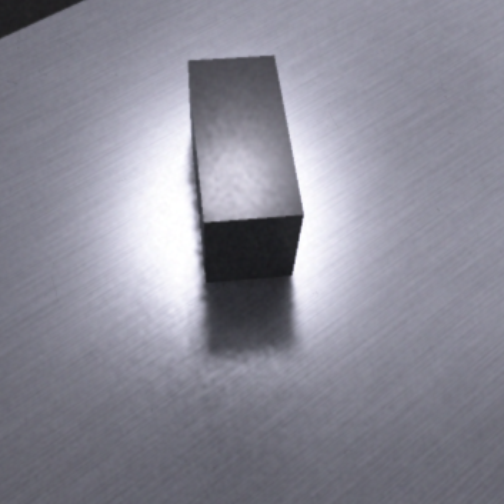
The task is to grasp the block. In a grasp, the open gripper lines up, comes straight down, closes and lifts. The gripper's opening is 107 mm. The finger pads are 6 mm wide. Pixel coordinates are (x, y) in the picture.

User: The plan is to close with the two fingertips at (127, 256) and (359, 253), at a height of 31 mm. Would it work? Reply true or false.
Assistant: false
